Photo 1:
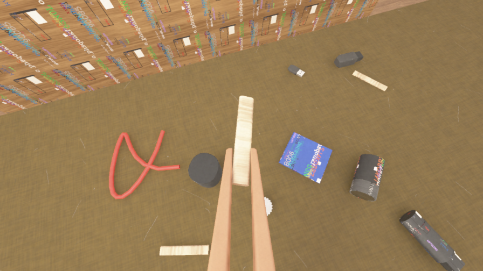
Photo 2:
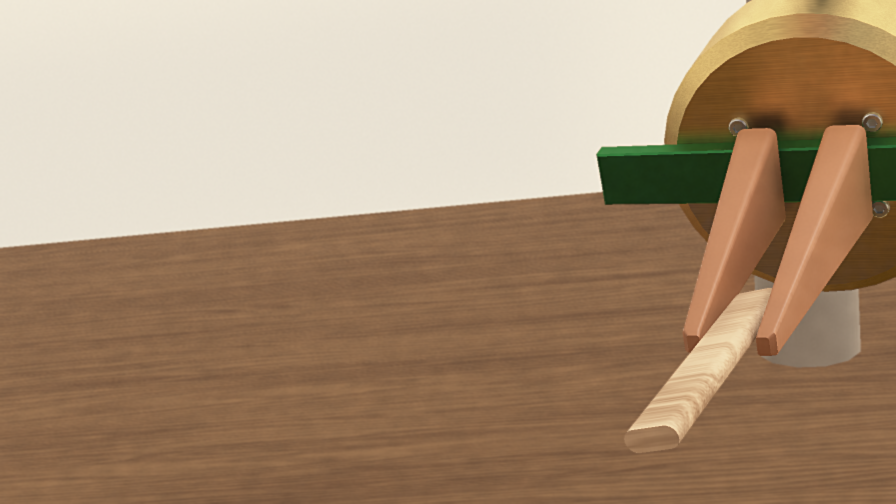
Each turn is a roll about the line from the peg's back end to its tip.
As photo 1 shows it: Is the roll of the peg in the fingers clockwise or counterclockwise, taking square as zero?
clockwise
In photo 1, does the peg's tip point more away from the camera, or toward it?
away
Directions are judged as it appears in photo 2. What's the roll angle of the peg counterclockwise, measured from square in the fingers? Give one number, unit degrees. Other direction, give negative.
14.0
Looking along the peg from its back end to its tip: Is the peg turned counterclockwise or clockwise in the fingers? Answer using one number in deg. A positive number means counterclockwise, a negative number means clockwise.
-14.0
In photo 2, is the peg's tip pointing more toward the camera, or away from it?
toward
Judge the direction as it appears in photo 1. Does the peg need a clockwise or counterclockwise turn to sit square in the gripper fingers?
counterclockwise
